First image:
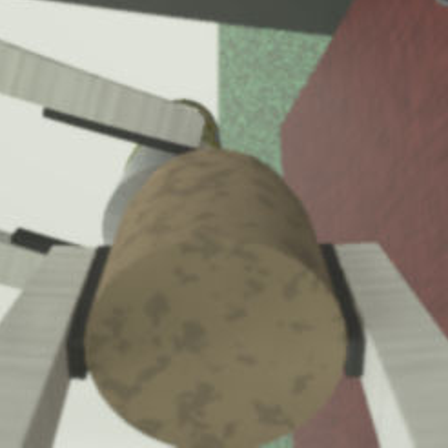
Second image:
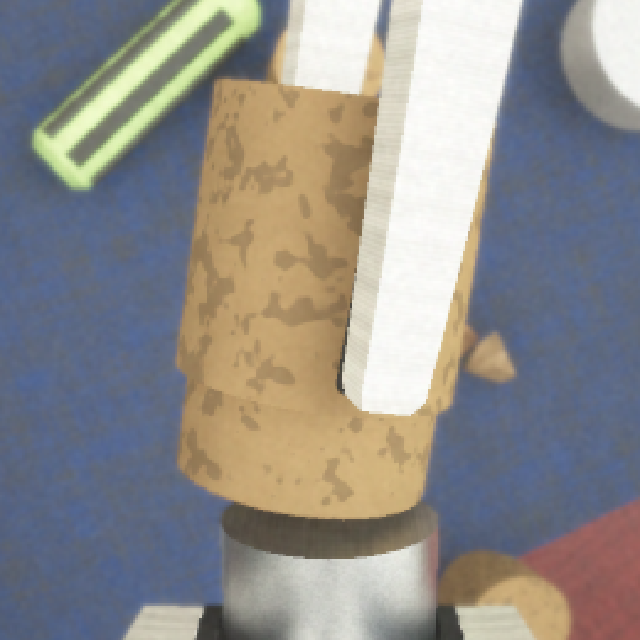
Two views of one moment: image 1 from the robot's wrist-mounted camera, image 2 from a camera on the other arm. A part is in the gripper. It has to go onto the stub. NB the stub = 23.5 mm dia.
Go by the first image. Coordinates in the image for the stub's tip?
(170, 230)
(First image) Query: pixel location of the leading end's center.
(215, 225)
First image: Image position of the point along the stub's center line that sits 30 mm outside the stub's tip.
(163, 281)
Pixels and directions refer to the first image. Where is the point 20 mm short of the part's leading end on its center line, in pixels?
(215, 275)
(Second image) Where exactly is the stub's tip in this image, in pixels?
(329, 518)
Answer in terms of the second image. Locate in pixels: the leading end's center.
(299, 476)
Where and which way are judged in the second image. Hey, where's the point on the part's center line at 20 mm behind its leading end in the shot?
(325, 305)
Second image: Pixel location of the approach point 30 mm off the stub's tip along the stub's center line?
(329, 242)
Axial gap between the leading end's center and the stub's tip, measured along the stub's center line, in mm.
2.5 mm
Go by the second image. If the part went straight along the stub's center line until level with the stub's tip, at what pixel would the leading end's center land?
(299, 496)
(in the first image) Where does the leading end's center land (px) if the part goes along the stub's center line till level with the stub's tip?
(215, 222)
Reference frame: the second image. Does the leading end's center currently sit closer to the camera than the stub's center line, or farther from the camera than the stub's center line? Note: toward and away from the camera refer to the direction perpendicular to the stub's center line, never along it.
farther
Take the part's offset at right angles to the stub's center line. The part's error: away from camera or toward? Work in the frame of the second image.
Away from the camera.
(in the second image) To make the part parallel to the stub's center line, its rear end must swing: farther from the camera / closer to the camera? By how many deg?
1° closer
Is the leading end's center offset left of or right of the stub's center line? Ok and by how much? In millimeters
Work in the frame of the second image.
3.3 mm left
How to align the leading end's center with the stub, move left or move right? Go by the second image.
right
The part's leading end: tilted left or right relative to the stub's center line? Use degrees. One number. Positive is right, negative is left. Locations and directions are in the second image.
-8
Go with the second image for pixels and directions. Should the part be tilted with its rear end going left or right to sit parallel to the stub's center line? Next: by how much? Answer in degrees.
8° left
